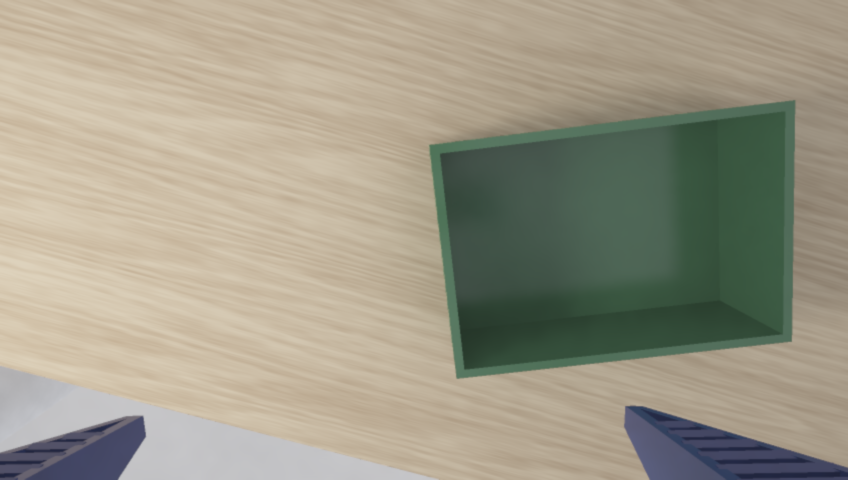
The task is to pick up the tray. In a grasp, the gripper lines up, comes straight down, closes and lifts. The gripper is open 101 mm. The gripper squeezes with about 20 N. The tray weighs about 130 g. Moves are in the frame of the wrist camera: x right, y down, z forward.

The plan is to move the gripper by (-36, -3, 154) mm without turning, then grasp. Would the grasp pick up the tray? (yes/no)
no
